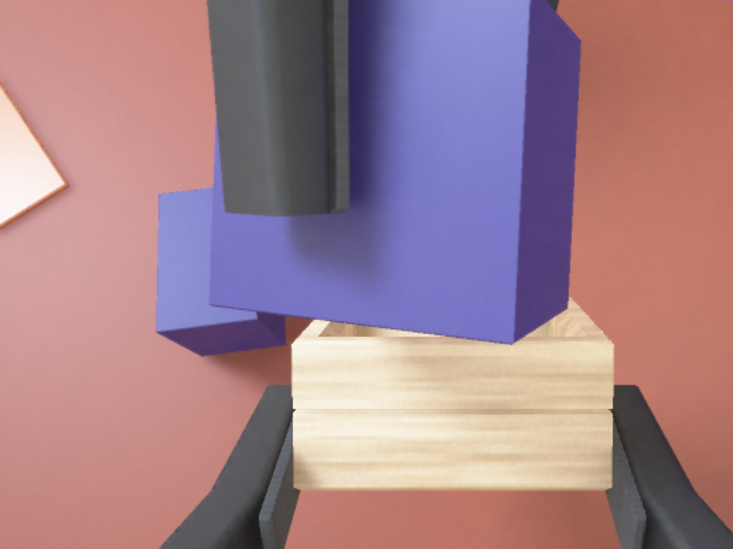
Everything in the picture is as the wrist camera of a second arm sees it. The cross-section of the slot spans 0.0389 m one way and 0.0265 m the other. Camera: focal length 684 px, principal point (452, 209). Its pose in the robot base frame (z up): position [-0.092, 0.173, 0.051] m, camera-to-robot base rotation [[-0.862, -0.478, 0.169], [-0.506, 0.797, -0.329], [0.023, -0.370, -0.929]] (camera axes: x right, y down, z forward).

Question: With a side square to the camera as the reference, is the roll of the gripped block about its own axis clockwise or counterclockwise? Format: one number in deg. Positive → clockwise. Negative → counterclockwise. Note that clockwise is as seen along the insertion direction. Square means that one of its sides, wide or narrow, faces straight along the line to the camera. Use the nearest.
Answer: 26

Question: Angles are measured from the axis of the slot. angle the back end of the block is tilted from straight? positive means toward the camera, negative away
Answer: -2°

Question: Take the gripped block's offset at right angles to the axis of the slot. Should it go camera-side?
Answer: No.

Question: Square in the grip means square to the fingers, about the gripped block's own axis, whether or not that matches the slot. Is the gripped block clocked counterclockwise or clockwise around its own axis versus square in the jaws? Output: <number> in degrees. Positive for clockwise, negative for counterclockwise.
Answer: -18

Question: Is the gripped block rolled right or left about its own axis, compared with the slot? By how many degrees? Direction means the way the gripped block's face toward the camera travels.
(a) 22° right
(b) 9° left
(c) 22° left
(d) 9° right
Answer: c

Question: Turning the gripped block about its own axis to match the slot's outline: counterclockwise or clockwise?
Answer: counterclockwise

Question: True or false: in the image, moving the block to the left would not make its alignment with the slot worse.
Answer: False

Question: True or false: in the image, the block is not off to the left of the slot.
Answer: False

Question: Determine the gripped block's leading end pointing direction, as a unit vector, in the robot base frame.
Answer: [-0.43, 0.81, -0.39]

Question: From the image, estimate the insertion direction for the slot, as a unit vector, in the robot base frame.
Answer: [-0.47, 0.78, -0.42]

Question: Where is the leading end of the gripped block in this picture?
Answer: (398, 308)

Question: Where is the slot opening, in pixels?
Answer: (452, 315)

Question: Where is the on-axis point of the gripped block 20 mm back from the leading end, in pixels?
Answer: (405, 144)

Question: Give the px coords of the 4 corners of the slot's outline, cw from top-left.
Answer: (355, 301), (549, 301), (572, 333), (332, 333)

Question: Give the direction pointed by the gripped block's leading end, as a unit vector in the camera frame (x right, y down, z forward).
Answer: [-0.05, 1.00, 0.02]

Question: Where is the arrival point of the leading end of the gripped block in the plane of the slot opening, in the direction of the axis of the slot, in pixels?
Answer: (398, 384)

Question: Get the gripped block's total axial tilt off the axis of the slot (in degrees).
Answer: 3
